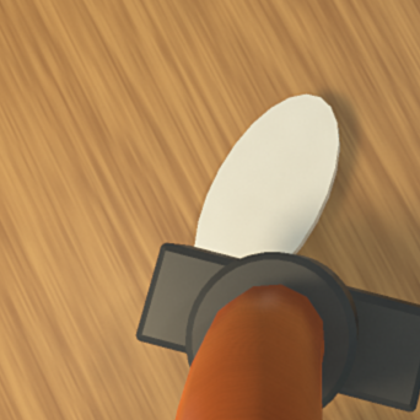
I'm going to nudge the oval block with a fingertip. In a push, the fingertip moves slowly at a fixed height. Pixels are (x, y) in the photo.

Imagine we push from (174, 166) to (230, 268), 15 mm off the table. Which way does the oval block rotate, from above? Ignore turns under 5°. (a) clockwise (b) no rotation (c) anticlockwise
c
